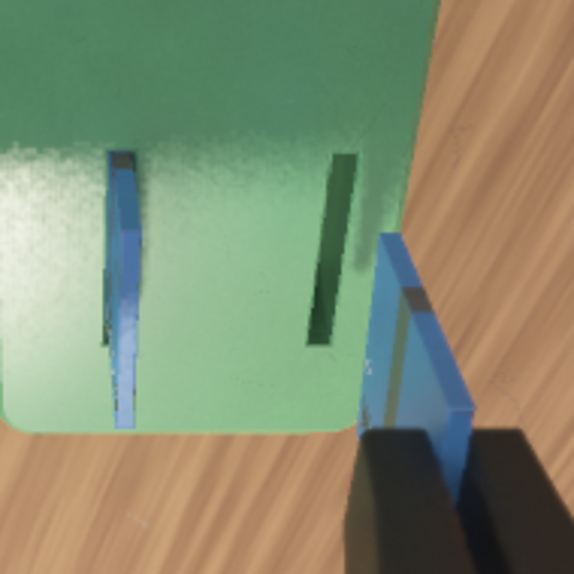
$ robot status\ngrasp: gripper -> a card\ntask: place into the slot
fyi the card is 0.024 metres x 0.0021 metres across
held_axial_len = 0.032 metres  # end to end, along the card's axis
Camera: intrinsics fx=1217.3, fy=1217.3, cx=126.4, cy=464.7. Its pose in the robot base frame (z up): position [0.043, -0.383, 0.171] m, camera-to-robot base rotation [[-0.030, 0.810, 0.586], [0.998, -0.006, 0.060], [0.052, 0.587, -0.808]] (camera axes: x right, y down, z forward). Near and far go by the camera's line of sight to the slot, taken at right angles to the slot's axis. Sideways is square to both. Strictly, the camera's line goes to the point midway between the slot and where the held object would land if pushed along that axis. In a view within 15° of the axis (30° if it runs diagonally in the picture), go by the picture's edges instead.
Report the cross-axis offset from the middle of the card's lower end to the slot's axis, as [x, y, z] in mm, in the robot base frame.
[0.8, -0.7, 0.0]
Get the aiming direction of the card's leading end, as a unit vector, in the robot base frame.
[0.00, 0.05, -1.00]
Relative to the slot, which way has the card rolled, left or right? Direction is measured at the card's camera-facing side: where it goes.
Left
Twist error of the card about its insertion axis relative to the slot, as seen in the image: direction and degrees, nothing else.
counterclockwise 3°
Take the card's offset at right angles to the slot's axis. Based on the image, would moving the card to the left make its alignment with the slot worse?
No
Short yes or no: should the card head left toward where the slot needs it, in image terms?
Yes
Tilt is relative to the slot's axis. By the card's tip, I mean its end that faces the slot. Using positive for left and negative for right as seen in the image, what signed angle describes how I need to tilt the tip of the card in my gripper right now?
2°
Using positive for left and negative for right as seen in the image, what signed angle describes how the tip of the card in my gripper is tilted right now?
-2°
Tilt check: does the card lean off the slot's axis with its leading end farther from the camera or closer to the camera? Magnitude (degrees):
Farther, 1°
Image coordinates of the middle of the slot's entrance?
(332, 254)
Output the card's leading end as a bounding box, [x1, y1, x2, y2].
[355, 231, 399, 431]
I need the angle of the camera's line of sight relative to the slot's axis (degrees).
29°
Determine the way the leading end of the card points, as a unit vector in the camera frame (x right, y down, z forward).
[0.00, -0.59, 0.81]
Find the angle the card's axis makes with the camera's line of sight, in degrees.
32°
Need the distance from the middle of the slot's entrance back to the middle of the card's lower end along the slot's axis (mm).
21 mm
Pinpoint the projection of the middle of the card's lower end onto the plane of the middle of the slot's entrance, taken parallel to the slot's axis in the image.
(338, 248)
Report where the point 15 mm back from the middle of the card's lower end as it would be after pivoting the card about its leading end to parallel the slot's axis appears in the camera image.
(411, 416)
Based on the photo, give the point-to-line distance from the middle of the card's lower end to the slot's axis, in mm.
1 mm
